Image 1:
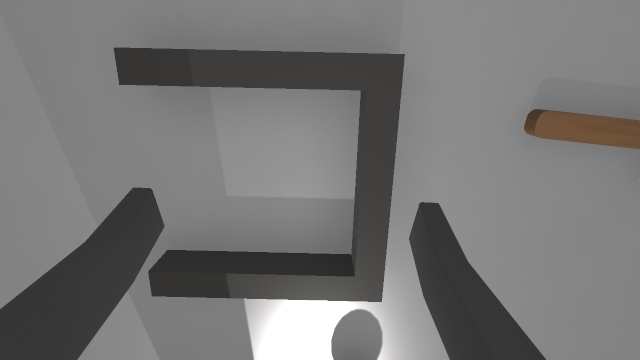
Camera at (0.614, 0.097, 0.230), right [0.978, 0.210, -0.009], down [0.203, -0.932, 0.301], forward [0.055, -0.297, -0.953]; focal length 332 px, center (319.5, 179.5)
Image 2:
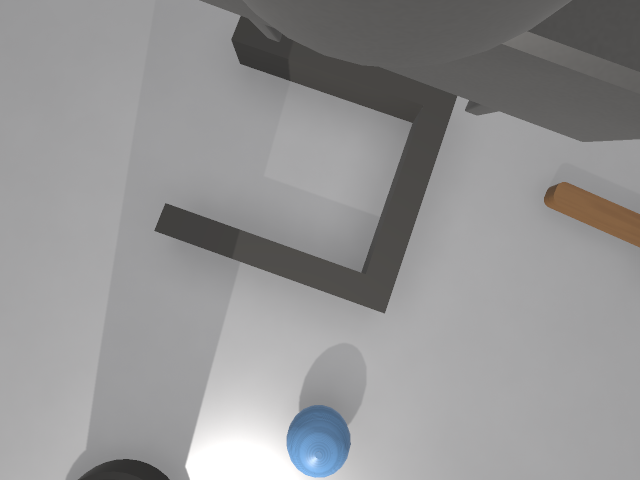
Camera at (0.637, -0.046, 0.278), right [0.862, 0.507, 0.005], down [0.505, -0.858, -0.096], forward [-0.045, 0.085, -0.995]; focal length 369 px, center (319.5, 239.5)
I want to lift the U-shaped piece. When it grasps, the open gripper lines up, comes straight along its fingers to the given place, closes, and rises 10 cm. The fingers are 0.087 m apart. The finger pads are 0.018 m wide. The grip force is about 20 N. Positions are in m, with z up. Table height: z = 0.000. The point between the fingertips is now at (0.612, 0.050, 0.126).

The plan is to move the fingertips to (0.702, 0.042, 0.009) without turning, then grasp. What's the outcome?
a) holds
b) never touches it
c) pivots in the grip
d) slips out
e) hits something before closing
e
